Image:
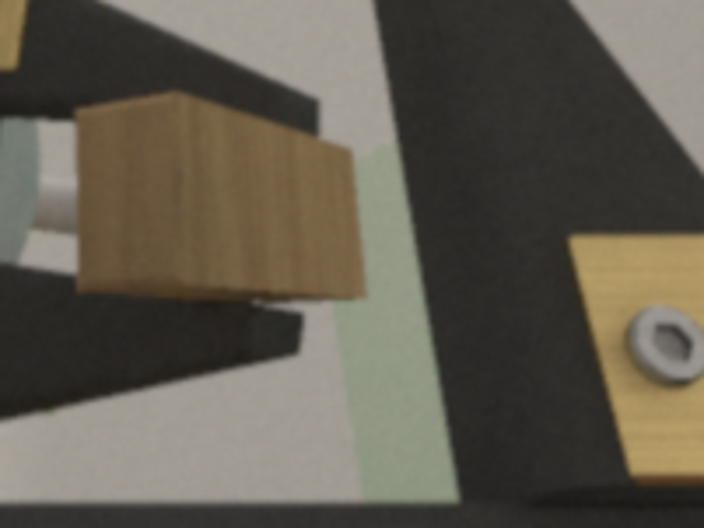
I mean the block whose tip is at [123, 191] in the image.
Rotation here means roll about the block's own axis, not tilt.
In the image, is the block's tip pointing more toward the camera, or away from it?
toward
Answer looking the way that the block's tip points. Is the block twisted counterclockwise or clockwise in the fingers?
clockwise
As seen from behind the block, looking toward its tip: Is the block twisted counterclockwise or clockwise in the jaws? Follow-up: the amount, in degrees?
11 degrees clockwise
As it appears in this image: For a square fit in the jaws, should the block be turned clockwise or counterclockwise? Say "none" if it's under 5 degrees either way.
clockwise
